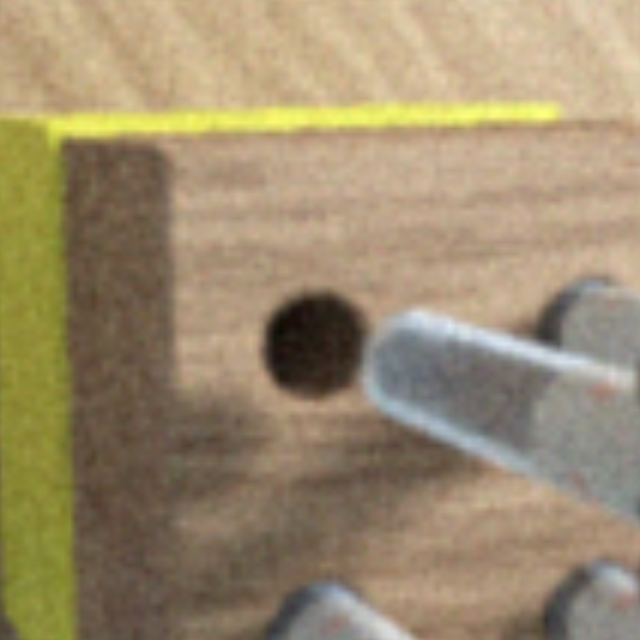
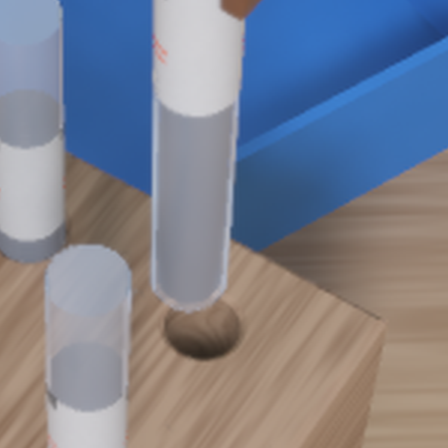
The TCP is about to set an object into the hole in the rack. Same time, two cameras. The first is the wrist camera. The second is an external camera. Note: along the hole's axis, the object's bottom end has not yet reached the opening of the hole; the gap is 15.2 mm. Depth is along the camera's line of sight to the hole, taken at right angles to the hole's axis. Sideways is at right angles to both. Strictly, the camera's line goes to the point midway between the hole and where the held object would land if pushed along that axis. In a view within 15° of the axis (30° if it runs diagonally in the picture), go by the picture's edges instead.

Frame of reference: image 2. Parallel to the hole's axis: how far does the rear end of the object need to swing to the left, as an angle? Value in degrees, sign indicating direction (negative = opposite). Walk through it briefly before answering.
Tip at [188, 282]
50 mm back along its center line: [199, 24]
If it were straight, that would be at [207, 20]
The difference has a component of 8.2 px to the left
At about 9.49 px/mm, that's 8.2 / 9.49 = 0.9 mm
Its rear end leans asin(0.9 / 50) = 1° that way, so its tip points to the right
Answer: -1
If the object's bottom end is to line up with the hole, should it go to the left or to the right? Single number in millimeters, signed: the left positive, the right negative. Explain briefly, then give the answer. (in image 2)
Tip at [188, 282], hole at [202, 323]
Gap along the axis ≈ 15.2 mm
Pushed straight in, it lands at [183, 347]
Its miss has a component of 16.8 px to the left
Scale that way ≈ 7.72 px/mm
Offset = 16.8 / 7.72 = 2.2 mm
Answer: -2.2
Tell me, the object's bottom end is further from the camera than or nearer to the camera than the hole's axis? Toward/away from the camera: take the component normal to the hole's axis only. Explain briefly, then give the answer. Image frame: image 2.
Image 2: tip at [188, 282], hole at [202, 323]
Image 1: tip at [410, 364], hole at [315, 348]
Let g be the gap along the axis, d the offset away from image 2's camera, and s the offset to the right in image 2
s ≈ -2.2 mm
In image 2 it looks 4.9 mm out along the axis: 0.54 g + 0.84 d + 0.01 s = 4.9
In image 1 it looks 8.2 mm out along the axis: 0.28 g - 0.59 d - 0.76 s = 8.2
Solving: g = 15.1 mm, d = -3.9 mm
Answer: nearer
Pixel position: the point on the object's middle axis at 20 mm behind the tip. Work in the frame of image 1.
[490, 394]
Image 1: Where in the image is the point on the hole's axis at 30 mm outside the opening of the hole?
[412, 386]
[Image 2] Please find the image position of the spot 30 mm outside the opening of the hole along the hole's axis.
[213, 188]
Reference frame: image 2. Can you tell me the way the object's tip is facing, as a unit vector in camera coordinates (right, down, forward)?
[0.06, 0.57, 0.82]
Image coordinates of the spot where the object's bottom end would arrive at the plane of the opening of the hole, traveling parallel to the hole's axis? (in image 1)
[361, 346]
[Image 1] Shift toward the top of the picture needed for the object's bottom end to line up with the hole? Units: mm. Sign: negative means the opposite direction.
-1.7
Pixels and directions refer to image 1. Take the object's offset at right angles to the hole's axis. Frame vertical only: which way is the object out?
Toward the top
